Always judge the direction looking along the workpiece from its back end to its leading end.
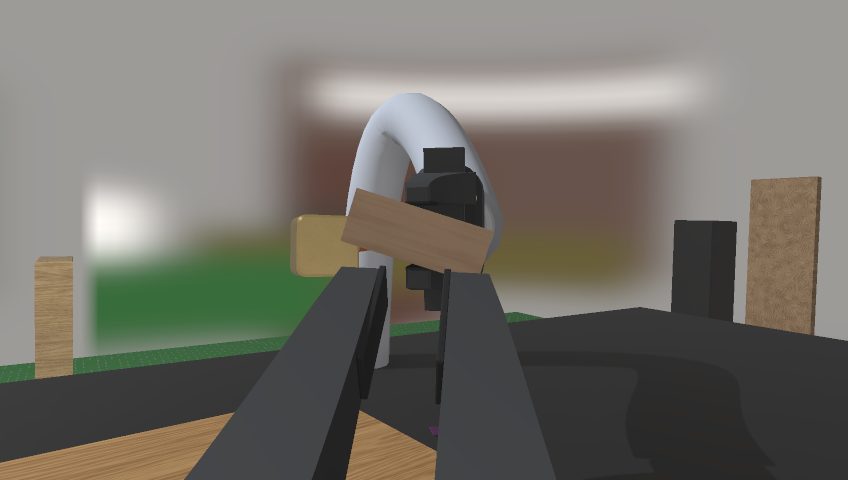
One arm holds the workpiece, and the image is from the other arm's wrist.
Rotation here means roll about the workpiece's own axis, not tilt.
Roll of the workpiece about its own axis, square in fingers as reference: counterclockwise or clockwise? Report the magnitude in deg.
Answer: counterclockwise, 18.0°
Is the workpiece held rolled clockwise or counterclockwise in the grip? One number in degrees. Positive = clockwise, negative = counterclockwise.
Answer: -18.0
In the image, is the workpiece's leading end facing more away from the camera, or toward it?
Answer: toward
